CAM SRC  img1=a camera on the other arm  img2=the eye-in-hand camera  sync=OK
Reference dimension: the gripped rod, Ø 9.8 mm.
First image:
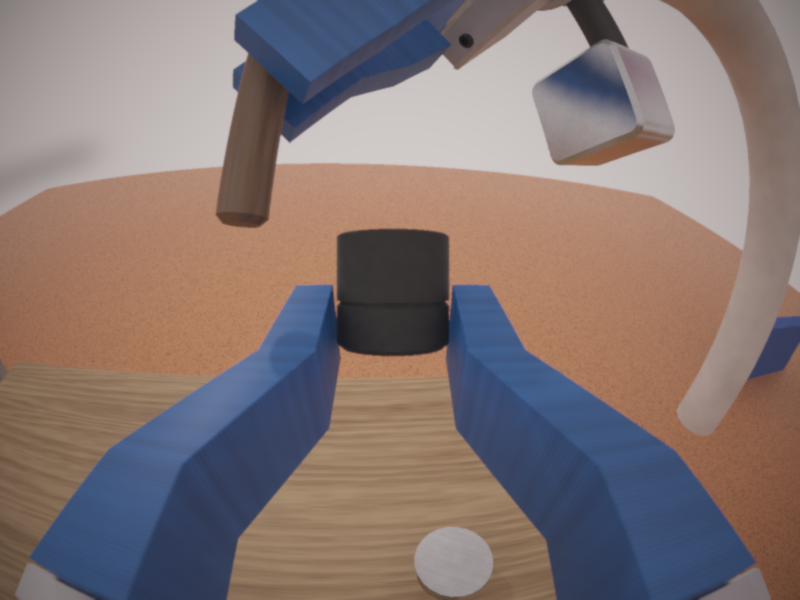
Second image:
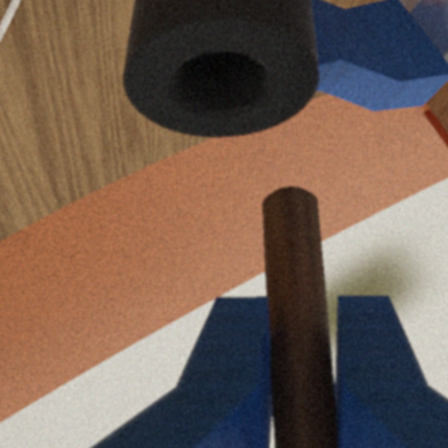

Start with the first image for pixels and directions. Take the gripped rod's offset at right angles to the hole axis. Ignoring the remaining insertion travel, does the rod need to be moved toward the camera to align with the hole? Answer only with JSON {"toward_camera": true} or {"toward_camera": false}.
{"toward_camera": false}
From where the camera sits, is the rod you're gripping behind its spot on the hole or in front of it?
In front
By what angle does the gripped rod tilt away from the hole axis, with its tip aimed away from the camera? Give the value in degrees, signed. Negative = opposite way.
-1
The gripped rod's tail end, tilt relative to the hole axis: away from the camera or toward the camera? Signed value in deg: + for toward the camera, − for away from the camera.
-1
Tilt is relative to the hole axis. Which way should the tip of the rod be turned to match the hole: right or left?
Right
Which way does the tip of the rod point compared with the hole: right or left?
Left
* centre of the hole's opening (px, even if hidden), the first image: (392, 235)
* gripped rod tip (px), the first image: (241, 224)
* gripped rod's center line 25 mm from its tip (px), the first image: (262, 97)
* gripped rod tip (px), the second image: (289, 197)
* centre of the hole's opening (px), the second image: (221, 87)
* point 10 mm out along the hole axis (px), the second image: (220, 155)
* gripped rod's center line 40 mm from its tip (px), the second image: (305, 429)
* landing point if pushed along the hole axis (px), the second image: (289, 194)
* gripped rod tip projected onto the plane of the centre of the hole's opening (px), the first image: (241, 227)
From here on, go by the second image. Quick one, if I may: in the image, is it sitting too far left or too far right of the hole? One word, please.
right
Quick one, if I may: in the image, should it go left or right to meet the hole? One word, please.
left
